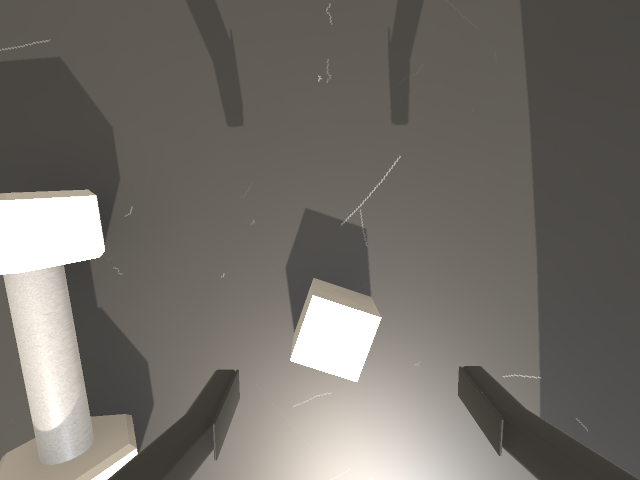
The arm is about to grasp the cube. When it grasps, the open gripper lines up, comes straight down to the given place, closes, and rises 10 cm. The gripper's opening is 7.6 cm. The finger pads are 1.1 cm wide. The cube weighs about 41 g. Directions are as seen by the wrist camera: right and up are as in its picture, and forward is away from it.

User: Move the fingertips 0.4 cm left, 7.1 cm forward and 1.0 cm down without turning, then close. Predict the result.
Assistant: It's held firmly, and lifts cleanly.

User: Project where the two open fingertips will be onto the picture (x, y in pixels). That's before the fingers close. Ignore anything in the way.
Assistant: (260, 350) and (402, 348)

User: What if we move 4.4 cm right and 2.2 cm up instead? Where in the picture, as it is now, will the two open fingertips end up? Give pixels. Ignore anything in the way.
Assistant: (365, 321) and (583, 318)

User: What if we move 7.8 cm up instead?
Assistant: (239, 158) and (458, 155)

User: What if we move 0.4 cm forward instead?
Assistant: (241, 379) and (453, 376)

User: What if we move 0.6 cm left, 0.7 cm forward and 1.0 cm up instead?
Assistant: (228, 348) and (435, 345)

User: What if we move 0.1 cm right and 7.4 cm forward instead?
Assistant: (269, 331) and (408, 329)

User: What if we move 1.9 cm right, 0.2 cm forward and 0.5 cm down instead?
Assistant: (294, 396) and (510, 393)
